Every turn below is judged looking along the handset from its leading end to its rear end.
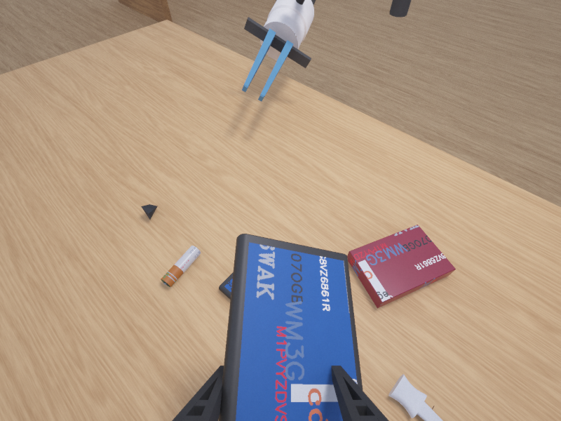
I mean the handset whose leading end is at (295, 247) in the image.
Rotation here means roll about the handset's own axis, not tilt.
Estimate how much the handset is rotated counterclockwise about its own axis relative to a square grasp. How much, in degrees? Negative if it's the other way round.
24.6

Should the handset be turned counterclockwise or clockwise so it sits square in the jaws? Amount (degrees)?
Clockwise, 24.6°
